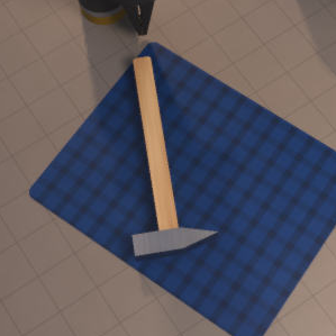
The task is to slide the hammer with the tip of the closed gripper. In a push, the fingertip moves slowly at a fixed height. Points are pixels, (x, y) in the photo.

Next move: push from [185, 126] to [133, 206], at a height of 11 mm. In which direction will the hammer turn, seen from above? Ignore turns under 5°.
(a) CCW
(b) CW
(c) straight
a
